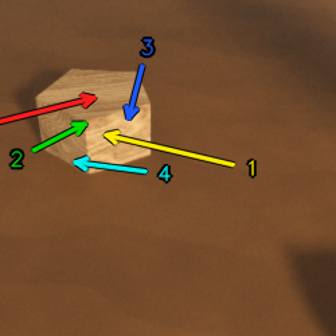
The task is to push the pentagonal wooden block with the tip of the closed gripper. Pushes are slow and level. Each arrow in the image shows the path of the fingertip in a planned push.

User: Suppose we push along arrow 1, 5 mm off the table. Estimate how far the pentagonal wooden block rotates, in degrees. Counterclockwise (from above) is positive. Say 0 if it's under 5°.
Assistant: 0
